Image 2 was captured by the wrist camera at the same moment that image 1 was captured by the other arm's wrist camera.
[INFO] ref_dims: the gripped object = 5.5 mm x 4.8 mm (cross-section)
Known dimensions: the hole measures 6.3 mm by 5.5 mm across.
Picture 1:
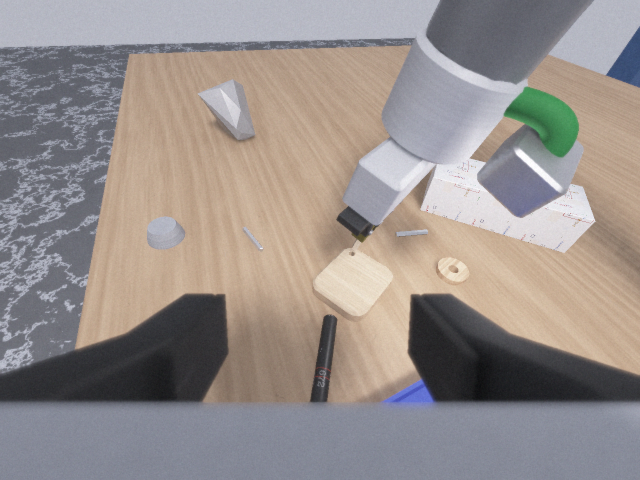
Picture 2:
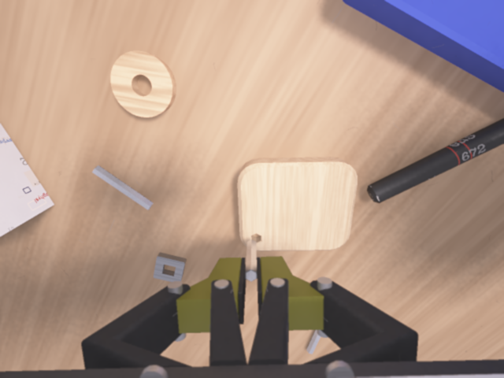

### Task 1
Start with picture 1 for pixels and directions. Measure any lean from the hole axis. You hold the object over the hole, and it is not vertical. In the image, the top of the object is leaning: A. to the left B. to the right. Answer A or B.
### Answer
B
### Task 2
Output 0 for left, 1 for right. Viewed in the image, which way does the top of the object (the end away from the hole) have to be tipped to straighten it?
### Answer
0
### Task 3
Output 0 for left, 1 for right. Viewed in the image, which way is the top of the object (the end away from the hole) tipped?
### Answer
1
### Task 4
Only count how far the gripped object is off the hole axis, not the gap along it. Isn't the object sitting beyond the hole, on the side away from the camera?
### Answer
Yes
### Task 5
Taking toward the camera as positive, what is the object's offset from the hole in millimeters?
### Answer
-2.2 mm
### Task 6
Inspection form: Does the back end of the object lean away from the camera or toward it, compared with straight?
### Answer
The back end leans 6° toward the camera.
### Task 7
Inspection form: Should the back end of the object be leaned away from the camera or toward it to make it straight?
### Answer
The back end should be leaned 6° away from the camera.
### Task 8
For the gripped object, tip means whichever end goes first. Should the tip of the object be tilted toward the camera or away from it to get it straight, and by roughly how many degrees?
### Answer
Toward the camera, 6°
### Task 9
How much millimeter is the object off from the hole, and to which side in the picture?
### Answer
1.1 mm to the right
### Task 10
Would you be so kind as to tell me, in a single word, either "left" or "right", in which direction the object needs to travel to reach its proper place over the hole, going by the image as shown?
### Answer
left
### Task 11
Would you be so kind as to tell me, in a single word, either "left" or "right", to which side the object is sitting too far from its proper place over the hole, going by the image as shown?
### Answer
right
